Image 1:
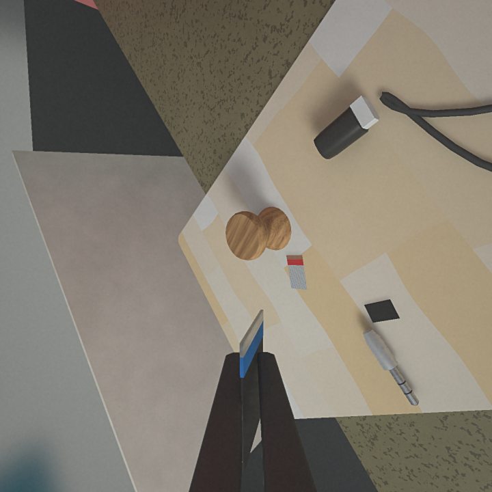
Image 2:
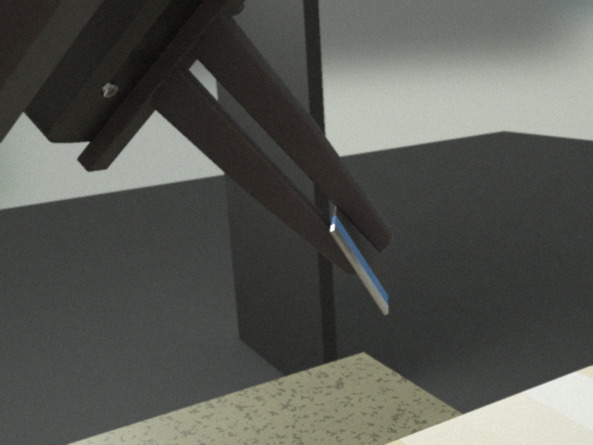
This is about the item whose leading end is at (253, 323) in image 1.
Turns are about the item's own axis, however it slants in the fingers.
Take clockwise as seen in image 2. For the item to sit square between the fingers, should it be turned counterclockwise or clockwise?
Counterclockwise
